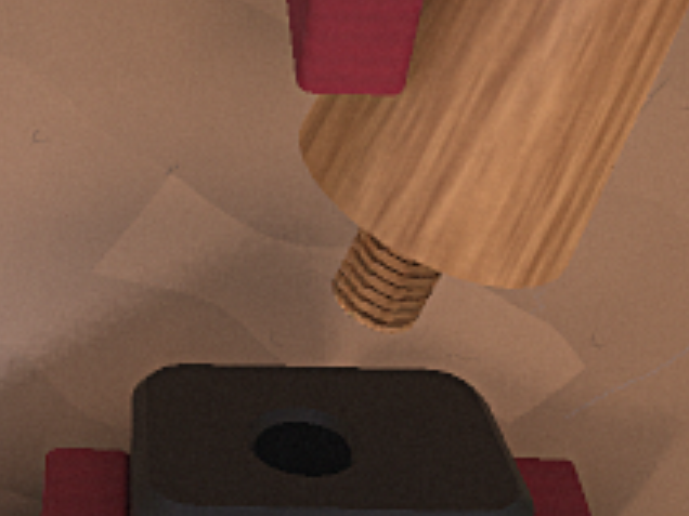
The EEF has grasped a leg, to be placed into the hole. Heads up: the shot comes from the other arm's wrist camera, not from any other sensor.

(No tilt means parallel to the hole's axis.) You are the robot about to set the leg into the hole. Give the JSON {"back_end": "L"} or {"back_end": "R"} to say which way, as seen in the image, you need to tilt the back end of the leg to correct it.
{"back_end": "L"}
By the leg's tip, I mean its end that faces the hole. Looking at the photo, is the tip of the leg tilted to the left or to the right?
To the left.
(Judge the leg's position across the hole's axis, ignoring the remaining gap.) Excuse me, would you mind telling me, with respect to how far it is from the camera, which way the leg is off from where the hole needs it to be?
Too far from the camera
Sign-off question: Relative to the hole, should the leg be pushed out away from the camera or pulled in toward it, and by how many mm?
In toward the camera, 1.7 mm
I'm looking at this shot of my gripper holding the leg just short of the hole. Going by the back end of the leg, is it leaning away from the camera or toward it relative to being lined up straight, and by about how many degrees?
Toward the camera, 8.6°
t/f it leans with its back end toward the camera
true
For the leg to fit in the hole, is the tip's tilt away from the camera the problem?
Yes
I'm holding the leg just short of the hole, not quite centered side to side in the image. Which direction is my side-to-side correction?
Leftward.
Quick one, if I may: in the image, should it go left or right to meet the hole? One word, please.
left
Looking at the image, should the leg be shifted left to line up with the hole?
Yes
